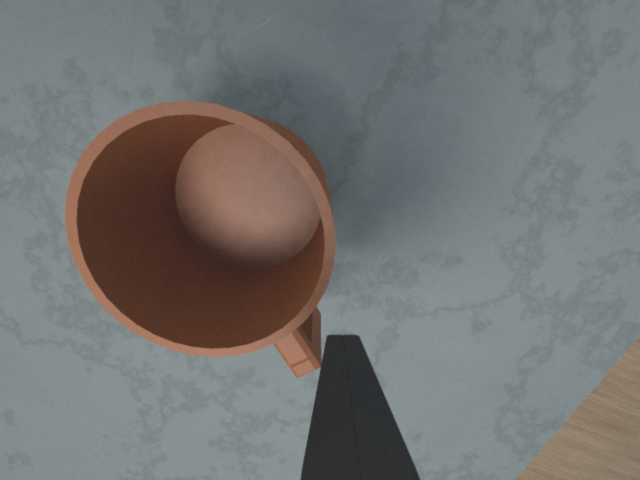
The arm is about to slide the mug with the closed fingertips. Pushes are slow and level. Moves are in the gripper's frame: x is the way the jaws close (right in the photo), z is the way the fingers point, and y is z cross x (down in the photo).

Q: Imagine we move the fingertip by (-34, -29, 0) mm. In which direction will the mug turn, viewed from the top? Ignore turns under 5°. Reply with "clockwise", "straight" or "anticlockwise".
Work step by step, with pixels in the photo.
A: The push goes from (342, 339) to (254, 272).
In the photo, it goes mostly left.
The center of mass is at (243, 223). Projected to the push's height, it's at (222, 248).
The push's line passes through the center of mass.
Pushing left, through the center of mass, slides it with almost no turn.
Answer: straight

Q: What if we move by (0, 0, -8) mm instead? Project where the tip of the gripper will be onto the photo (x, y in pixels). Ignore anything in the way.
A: (344, 352)

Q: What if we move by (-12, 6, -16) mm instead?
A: (312, 380)
